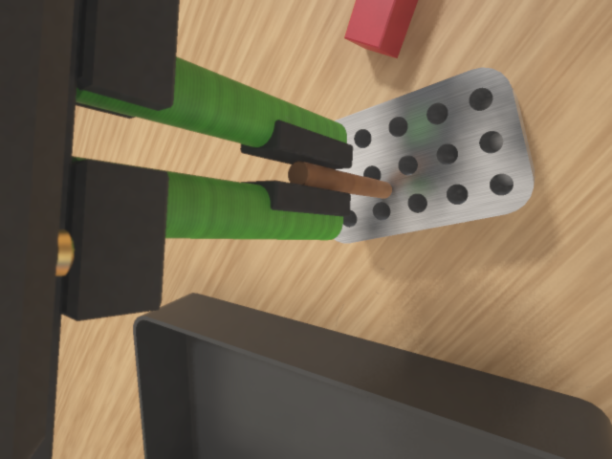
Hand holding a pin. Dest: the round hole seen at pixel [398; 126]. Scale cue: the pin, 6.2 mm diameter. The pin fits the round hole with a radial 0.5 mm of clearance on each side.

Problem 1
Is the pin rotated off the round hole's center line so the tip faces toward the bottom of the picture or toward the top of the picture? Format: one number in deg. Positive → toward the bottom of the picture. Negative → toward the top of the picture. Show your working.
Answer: Tip at (384,190)
50 mm back along its center line: (317,177)
If it were straight, that would be at (319,212)
The difference has a component of 34.5 px toward the top of the picture
At about 3.85 px/mm, that's 34.5 / 3.85 = 9.0 mm
Its back end leans asin(9.0 / 50) = 10° that way, so its tip points toward the bottom of the picture
=> 10
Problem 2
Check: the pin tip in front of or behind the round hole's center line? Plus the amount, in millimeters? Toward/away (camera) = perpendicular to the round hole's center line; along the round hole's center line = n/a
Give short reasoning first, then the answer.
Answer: Tip at (384,190), round hole at (398,126)
Gap along the axis ≈ 1.9 mm
Pushed straight in, it lands at (386,189)
Its miss has a component of 19.8 px away from the viewer
Scale that way ≈ 2.65 px/mm
Offset = 19.8 / 2.65 = 7.5 mm
=> behind, 7.5 mm
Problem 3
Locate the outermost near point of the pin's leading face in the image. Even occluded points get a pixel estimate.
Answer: (392,189)
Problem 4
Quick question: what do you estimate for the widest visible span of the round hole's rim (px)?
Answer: 21 px
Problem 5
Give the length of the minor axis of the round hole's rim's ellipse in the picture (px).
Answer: 19 px
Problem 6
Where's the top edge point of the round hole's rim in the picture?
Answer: (396,116)
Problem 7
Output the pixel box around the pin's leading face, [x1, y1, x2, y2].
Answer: [376, 181, 392, 198]
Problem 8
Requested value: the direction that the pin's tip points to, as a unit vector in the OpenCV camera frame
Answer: [0.49, 0.00, 0.87]
